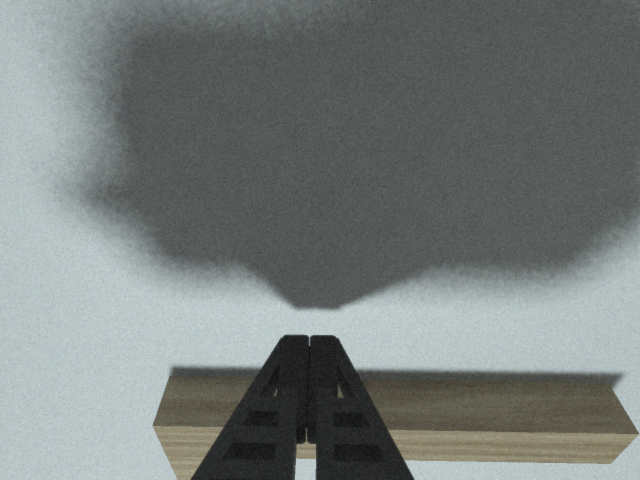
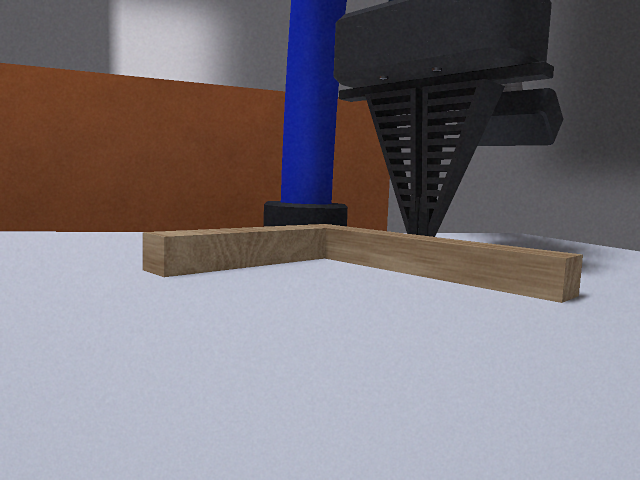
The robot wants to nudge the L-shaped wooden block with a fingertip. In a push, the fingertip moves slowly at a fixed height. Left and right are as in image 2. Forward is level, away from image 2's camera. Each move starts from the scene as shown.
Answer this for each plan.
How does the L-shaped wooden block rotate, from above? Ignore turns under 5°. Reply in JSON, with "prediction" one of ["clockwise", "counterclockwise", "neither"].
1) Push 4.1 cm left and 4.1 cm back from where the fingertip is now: {"prediction": "neither"}
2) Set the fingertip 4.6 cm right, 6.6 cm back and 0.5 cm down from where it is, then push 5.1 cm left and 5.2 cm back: {"prediction": "clockwise"}
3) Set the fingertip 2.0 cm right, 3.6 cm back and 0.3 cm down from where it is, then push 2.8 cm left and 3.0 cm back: {"prediction": "clockwise"}
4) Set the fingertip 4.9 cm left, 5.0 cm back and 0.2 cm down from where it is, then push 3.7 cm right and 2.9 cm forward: {"prediction": "neither"}
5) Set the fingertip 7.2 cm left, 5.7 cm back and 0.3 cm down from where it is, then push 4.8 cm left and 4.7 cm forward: {"prediction": "clockwise"}
